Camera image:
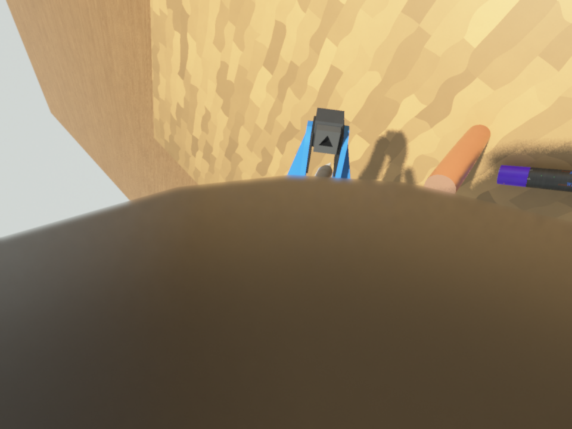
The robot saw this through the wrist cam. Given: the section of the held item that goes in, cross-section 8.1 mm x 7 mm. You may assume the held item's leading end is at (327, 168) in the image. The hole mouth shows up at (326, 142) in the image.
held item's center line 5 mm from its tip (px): (324, 173)
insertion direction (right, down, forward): [0.15, -0.73, 0.67]
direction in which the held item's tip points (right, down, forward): [0.37, -0.64, 0.67]
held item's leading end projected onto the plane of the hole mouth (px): (329, 143)
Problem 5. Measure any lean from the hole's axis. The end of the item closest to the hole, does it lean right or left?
It leans right.
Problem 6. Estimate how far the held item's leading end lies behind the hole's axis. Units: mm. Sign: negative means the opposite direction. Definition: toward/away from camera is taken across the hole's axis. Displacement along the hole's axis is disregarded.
0
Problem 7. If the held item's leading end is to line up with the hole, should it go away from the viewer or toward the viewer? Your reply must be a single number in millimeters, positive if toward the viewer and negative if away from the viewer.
0
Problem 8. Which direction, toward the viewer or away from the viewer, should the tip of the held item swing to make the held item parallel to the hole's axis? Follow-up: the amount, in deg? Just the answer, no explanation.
toward, 4°
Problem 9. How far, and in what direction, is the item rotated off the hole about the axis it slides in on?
18 degrees clockwise
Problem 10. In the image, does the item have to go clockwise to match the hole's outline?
No.
